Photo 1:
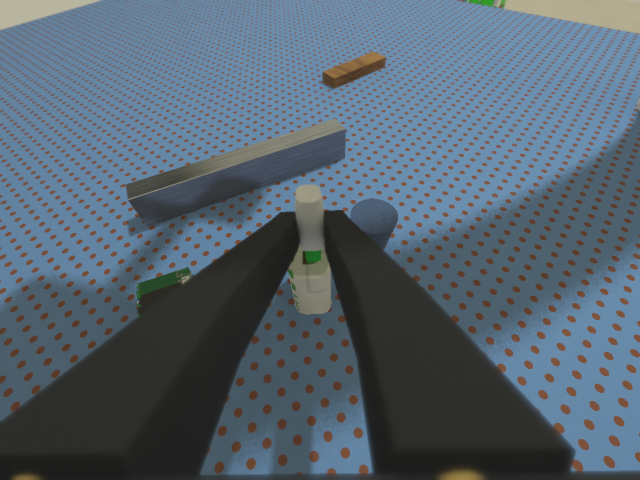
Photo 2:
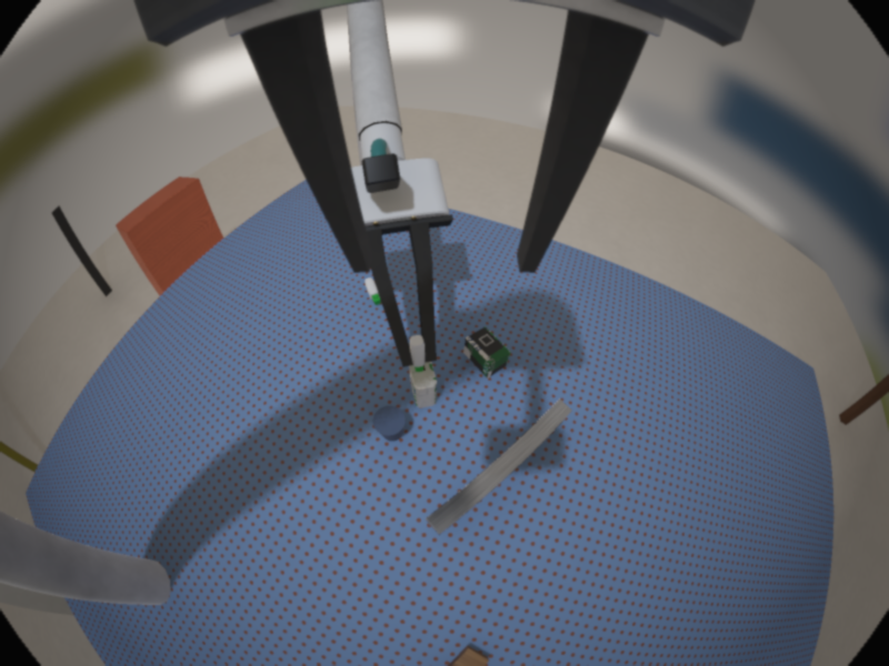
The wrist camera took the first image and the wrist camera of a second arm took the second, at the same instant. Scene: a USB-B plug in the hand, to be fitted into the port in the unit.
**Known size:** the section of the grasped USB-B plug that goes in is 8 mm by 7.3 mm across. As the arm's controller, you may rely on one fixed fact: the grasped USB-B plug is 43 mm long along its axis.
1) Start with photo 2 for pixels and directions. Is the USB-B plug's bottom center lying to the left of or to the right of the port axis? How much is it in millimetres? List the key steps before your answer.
Bottom at [418, 368], port at [420, 367]
Gap along the axis ≈ 0.1 mm
Pushed straight in, it lands at [418, 368]
Its miss has a component of 2.0 px to the left
Scale that way ≈ 1.09 px/mm
Offset = 2.0 / 1.09 = 1.8 mm
Answer: left, 1.8 mm

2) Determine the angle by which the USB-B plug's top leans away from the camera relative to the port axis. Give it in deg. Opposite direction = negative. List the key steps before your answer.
If it were straight, the USB-B plug would be seen about 32° from end-on
It's seen about 32° from end-on
Its top leans 32 - 32 = 0°
Answer: 0

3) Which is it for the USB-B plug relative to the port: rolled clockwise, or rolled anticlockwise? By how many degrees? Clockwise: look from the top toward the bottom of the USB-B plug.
0°
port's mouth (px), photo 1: [309, 257]
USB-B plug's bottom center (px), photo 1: [313, 256]
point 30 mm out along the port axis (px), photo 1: [305, 217]
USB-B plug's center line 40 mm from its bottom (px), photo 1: [308, 199]
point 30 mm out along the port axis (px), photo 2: [419, 348]
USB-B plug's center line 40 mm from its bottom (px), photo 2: [416, 342]
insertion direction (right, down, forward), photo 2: [-0.03, 0.61, 0.79]
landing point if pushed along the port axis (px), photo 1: [313, 256]
